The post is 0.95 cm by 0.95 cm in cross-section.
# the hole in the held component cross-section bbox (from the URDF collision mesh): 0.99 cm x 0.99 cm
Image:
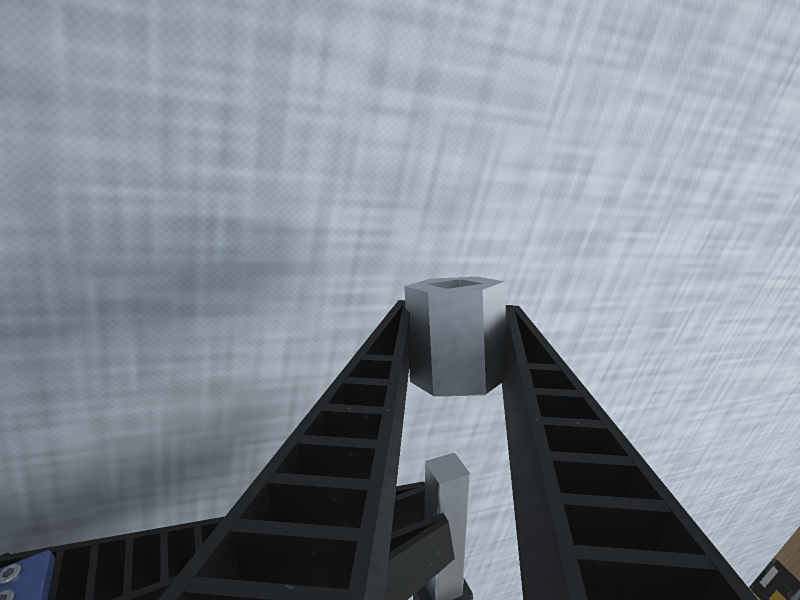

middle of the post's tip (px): [447, 467]
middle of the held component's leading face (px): [458, 381]
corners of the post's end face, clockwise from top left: [424, 461], [454, 452], [470, 474], [439, 484]
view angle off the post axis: 48 degrees
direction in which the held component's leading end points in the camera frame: [0.06, 0.98, 0.18]
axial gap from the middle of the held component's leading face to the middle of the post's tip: 32 mm
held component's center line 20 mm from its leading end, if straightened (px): [461, 307]
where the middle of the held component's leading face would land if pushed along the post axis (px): [453, 481]
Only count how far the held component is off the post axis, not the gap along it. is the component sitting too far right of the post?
yes
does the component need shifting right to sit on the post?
no
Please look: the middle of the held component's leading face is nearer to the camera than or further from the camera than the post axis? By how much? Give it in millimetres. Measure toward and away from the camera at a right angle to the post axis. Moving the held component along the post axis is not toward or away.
nearer, 5 mm
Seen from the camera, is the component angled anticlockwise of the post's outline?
Yes
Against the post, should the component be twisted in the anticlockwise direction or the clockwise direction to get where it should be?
clockwise
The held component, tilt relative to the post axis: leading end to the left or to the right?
right
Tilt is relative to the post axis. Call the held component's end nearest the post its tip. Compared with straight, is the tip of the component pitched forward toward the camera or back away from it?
The tip is pitched forward toward the camera.
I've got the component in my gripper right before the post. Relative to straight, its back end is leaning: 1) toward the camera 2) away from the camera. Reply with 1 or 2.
2
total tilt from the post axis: 15 degrees
